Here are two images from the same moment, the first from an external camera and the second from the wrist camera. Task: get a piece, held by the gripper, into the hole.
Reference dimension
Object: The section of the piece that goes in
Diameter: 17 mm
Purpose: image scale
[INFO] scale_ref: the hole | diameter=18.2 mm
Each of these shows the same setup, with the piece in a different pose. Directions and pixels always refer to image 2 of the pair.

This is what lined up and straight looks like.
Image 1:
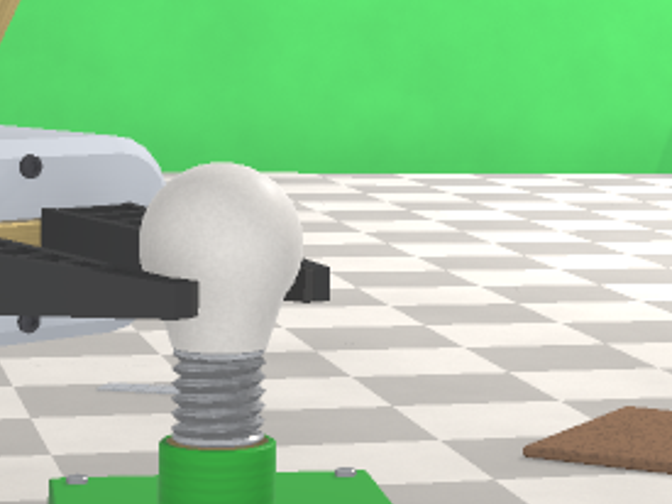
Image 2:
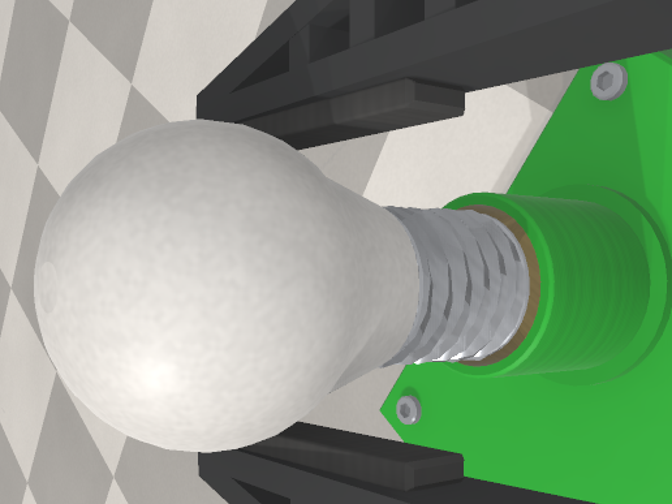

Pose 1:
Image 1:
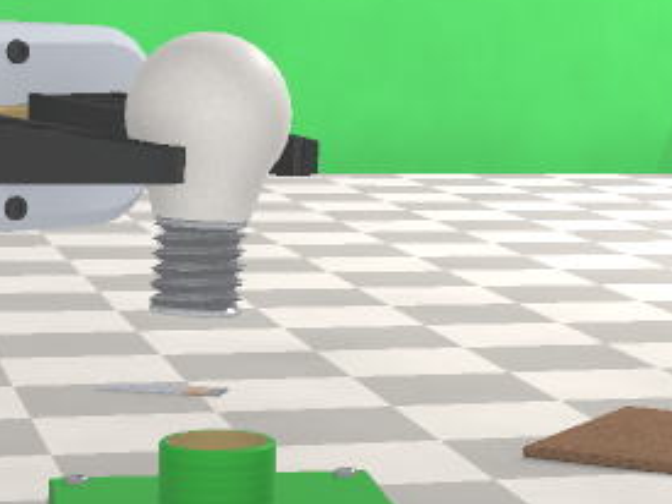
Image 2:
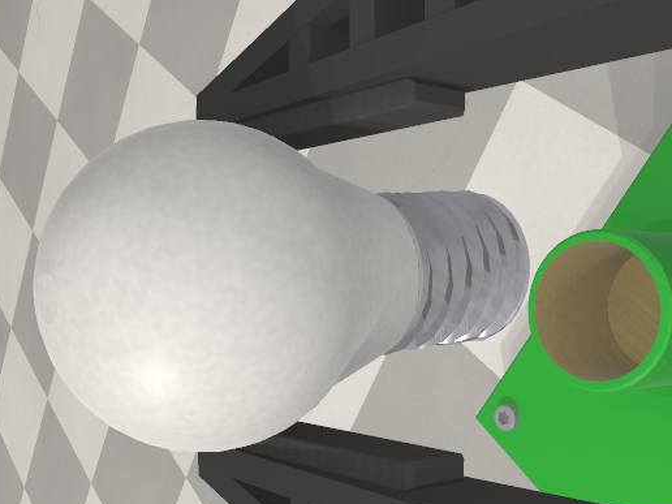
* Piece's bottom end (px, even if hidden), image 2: (472,266)
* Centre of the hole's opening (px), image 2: (593,310)
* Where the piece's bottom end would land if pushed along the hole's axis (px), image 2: (598,267)
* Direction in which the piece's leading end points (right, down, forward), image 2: [0.82, -0.08, 0.57]

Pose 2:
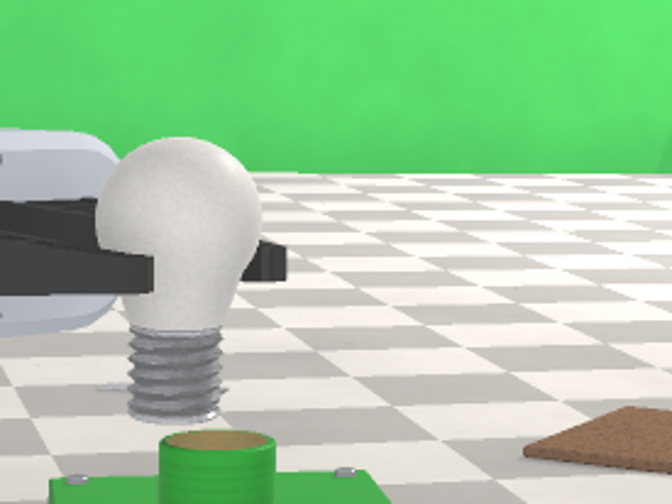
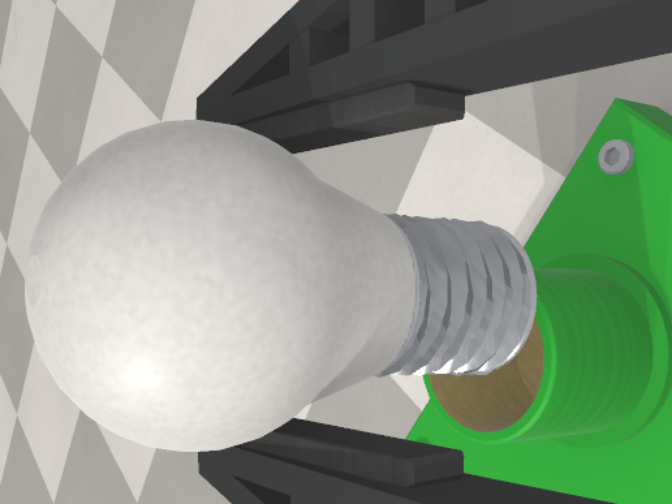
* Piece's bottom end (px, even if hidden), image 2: (481,298)
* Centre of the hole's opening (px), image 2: (480,354)
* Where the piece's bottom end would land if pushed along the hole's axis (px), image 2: (511,299)
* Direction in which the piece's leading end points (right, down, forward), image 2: [0.86, 0.02, 0.52]

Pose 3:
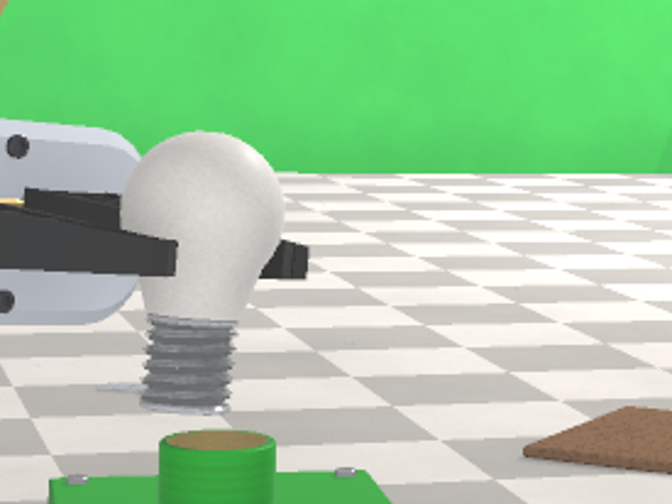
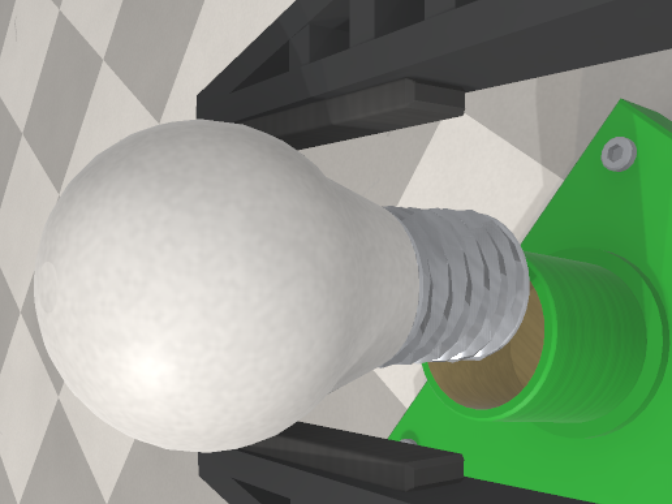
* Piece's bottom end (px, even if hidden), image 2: (472,285)
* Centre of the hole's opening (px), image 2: (480,332)
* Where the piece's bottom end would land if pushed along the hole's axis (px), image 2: (505,290)
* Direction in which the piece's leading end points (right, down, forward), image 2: [0.82, -0.02, 0.57]

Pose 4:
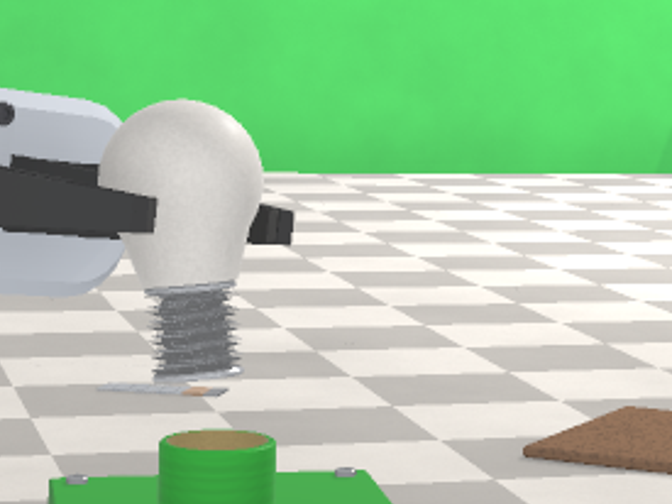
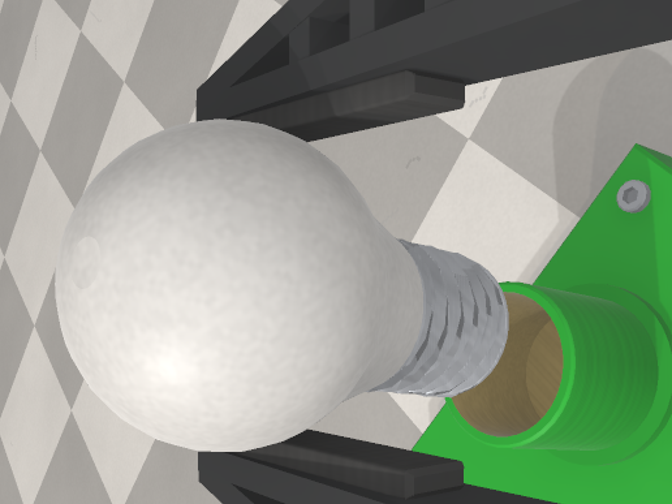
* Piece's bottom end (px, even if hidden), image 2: (447,325)
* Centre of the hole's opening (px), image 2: (500,363)
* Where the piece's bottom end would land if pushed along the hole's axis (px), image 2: (511,335)
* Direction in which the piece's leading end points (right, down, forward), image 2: [0.72, 0.11, 0.69]

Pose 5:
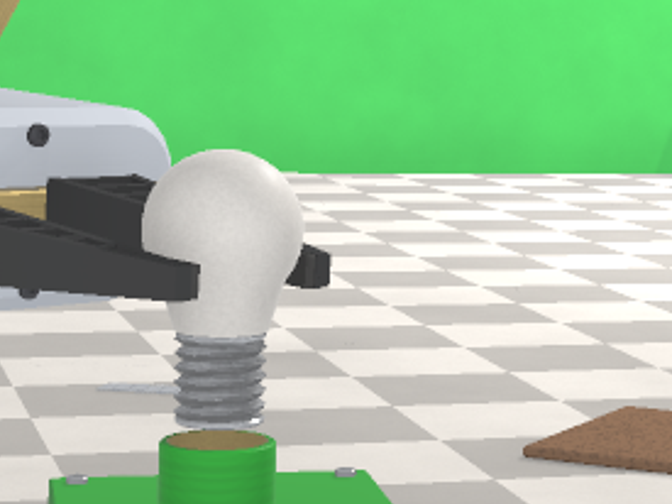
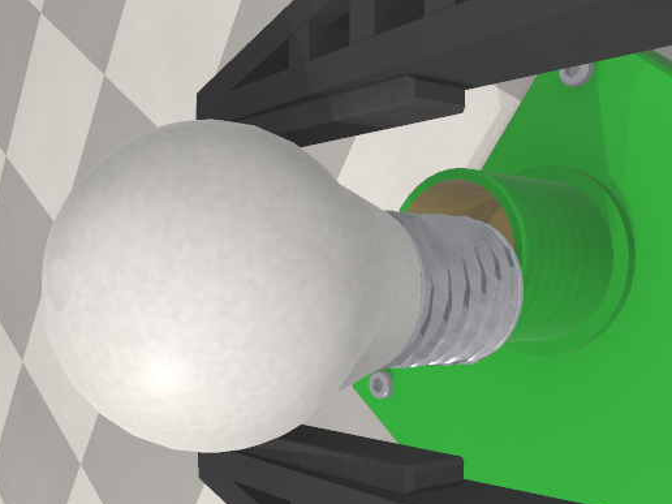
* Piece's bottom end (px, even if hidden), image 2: (464,290)
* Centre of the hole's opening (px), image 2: (449,256)
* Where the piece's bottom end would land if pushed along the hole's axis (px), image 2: (476,290)
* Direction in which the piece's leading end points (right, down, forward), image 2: [0.79, 0.00, 0.62]
